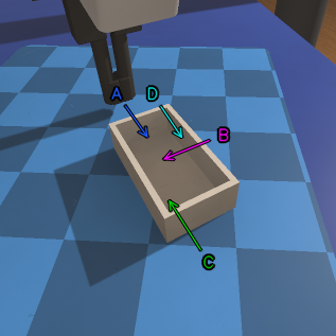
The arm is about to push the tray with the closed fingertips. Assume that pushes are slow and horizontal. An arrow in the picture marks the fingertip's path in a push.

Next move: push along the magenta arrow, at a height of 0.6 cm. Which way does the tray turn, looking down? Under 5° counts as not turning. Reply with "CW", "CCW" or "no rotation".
CCW
